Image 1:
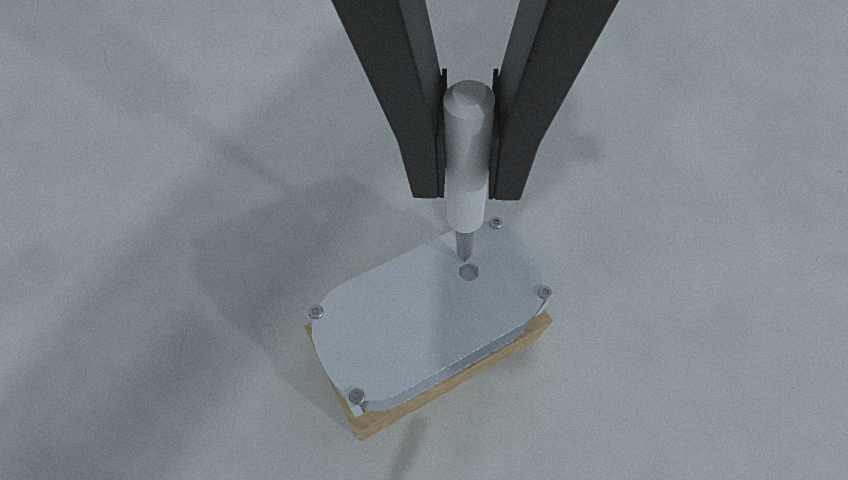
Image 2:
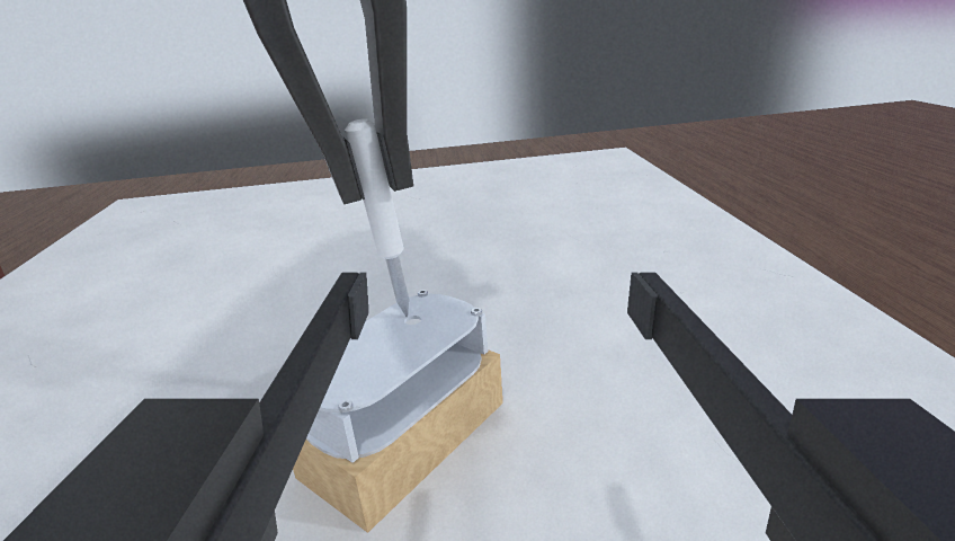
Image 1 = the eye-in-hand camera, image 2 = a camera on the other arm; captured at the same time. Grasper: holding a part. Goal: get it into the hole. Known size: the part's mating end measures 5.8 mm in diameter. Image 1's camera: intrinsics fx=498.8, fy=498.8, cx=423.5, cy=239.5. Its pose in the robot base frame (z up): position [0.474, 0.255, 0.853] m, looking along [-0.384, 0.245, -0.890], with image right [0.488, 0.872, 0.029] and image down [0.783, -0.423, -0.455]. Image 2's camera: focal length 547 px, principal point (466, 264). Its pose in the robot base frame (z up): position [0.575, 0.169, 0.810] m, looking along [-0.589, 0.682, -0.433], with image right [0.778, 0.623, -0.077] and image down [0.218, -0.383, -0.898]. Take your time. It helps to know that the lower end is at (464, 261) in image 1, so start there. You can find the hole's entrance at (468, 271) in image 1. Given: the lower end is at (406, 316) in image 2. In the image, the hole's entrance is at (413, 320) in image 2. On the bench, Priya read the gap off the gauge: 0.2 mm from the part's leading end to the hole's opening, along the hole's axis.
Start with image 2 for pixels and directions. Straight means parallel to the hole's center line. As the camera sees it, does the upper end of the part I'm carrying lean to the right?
No
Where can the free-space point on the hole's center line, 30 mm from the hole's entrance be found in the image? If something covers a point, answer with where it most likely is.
(404, 258)
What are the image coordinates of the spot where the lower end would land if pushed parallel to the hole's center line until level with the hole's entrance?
(406, 316)
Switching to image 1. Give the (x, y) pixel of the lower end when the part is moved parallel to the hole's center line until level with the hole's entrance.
(464, 261)
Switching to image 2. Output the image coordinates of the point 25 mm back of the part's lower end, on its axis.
(394, 267)
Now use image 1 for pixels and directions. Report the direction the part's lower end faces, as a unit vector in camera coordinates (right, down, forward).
[0.06, 0.45, 0.89]
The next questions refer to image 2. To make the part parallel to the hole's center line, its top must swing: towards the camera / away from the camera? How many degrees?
Away, 1 degree
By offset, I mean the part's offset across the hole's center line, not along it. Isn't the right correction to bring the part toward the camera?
Yes
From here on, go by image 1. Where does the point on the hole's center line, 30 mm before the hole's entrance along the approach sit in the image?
(479, 233)
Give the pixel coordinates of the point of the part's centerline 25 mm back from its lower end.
(465, 229)
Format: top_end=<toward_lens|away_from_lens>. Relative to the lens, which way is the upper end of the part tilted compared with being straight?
top_end=toward_lens
